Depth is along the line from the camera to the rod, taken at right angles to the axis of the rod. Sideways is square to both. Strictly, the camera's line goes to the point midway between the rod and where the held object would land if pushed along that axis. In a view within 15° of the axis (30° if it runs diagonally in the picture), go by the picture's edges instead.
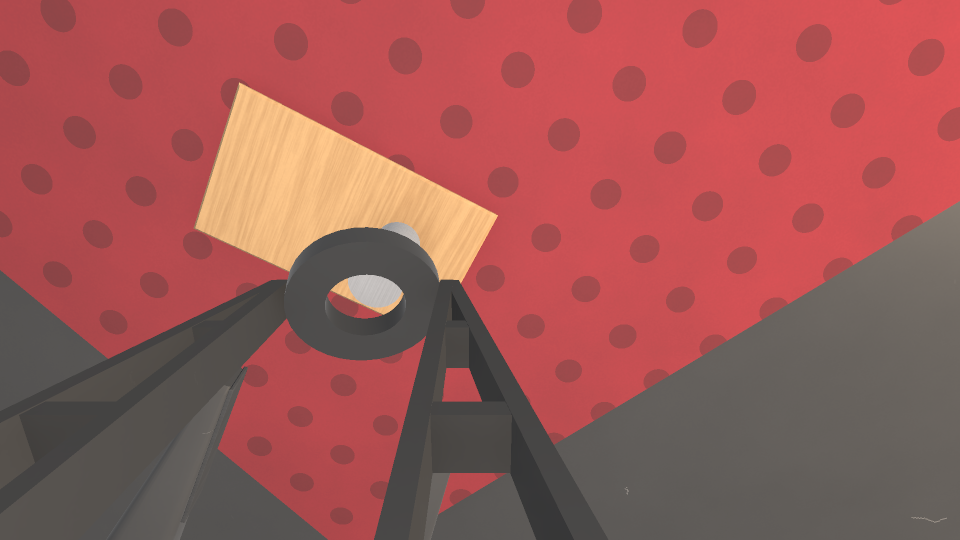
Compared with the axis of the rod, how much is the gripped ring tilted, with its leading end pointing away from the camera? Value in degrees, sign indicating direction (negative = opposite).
-7

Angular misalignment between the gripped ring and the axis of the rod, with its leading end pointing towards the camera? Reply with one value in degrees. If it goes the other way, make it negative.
+7
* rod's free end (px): (375, 282)
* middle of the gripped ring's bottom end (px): (366, 289)
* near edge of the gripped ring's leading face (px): (402, 234)
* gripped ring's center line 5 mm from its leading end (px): (366, 301)
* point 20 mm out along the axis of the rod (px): (357, 312)
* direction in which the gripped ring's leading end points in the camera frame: [-0.20, -0.59, 0.79]
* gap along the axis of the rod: 7 mm
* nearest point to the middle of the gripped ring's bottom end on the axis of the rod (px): (369, 292)
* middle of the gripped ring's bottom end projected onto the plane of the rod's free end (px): (371, 280)
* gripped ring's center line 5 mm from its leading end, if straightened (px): (361, 297)
